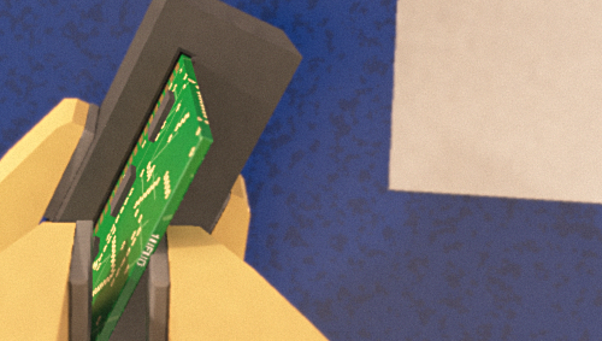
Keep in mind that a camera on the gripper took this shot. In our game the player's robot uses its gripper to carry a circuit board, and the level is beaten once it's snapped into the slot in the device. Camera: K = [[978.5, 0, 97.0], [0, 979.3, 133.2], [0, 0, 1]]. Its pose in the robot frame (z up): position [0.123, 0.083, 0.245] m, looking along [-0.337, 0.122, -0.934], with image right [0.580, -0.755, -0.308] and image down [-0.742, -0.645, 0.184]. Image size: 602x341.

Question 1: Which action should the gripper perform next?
It's lined up and straight, so slide it straight in.
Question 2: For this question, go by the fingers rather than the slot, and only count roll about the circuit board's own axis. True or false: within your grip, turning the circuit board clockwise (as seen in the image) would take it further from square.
True
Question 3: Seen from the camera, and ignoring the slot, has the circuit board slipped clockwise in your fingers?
Yes
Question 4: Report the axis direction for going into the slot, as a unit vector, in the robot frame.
[-0.08, 0.29, -0.95]
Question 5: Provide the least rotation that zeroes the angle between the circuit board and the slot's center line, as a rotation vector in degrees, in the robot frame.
[0, 0, 0]
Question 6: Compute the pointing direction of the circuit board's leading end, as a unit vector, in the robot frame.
[-0.08, 0.29, -0.95]
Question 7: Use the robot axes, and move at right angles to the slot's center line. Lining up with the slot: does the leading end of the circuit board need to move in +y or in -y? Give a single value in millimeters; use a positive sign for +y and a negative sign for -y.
0.0
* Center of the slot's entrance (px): (121, 184)
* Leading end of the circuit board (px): (121, 184)
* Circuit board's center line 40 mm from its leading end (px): (120, 287)
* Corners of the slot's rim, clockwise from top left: (180, 52), (192, 57), (67, 306), (55, 301)
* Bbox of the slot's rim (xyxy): [55, 52, 192, 306]
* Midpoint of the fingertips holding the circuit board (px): (119, 270)
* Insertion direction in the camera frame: [0.03, -0.30, 0.95]
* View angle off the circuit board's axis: 21 deg
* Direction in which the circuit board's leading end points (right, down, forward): [0.03, -0.30, 0.95]
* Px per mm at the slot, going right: 5.7
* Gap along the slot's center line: 0.2 mm
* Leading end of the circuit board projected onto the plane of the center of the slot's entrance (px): (121, 184)
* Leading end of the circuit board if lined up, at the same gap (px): (121, 185)
